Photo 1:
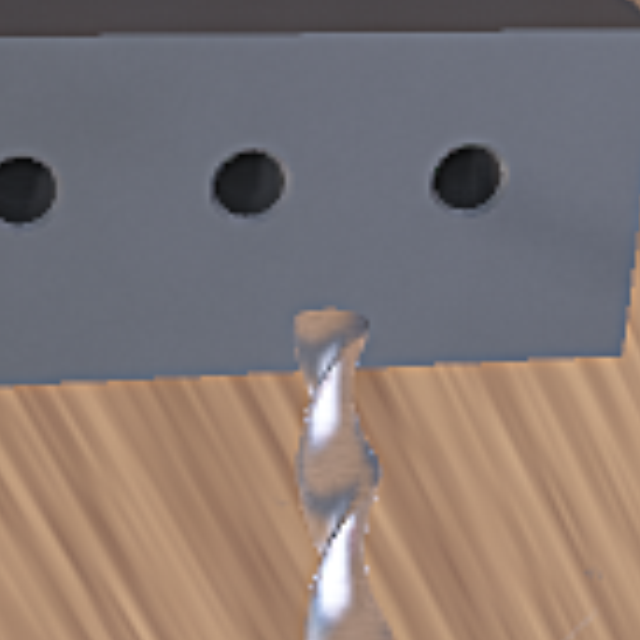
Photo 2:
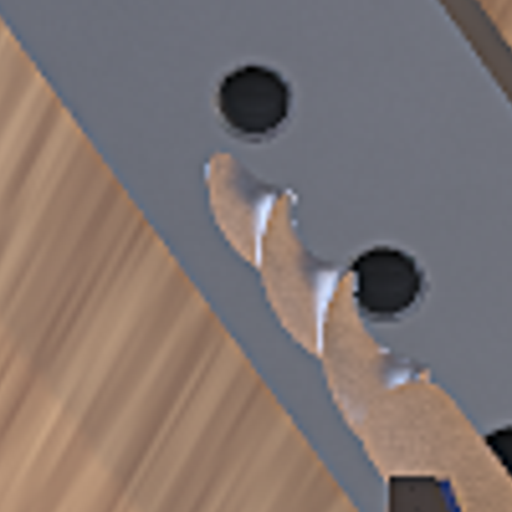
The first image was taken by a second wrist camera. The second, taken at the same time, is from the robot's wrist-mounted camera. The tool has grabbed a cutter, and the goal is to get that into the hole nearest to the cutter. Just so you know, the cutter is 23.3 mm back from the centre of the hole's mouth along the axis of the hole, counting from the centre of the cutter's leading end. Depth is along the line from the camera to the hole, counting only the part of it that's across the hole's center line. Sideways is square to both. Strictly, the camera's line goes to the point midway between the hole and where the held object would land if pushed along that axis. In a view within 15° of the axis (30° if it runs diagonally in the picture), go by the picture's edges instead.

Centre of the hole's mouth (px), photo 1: (251, 187)
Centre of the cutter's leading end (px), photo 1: (330, 322)
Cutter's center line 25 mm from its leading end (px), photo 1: (346, 581)
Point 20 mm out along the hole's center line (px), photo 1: (304, 292)
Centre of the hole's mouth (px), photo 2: (253, 102)
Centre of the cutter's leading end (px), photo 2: (235, 181)
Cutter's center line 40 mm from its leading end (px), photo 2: (403, 417)
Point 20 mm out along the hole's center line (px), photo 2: (238, 186)
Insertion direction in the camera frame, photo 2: [0.20, -0.22, 0.95]
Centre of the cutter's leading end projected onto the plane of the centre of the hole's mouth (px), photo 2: (253, 84)
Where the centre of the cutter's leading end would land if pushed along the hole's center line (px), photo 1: (265, 196)

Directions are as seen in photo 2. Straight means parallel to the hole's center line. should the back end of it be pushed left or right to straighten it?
left

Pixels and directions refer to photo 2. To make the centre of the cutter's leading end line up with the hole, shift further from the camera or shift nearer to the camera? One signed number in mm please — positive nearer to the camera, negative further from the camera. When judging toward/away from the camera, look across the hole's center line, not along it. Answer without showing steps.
-1.6

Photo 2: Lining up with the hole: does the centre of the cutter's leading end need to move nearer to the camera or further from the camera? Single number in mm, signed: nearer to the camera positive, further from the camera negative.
-1.6

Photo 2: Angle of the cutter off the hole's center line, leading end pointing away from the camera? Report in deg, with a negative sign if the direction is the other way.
+3.2

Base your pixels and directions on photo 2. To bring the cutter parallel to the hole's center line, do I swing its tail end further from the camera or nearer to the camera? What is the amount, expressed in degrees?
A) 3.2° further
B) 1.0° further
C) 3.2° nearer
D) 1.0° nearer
A

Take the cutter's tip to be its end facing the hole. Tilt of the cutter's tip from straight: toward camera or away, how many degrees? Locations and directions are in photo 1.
Toward, 8.7°

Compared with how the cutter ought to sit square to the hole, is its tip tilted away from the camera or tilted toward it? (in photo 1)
Toward it
